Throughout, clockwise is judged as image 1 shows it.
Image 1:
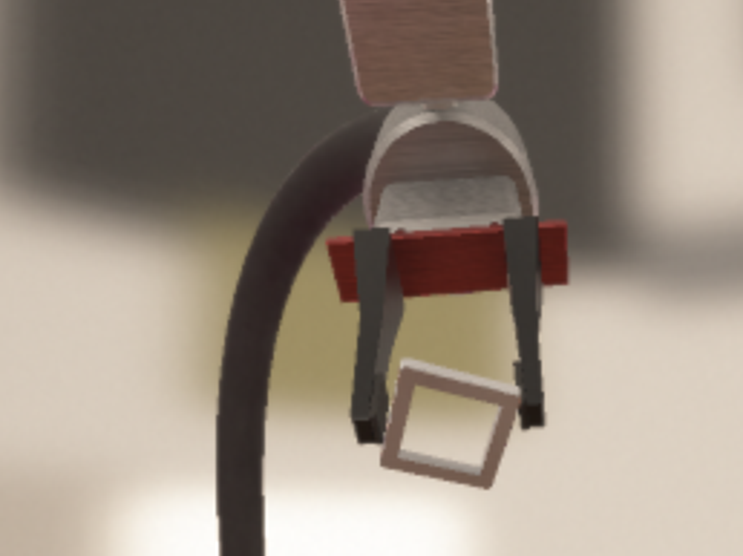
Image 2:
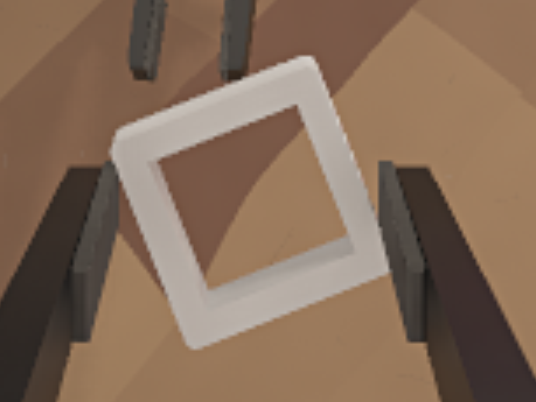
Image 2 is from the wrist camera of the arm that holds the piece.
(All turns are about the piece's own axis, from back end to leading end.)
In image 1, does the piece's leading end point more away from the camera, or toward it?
toward
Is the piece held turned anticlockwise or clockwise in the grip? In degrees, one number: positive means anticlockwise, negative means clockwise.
-22
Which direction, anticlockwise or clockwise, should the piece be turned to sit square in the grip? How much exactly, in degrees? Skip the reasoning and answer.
anticlockwise, 22 deg
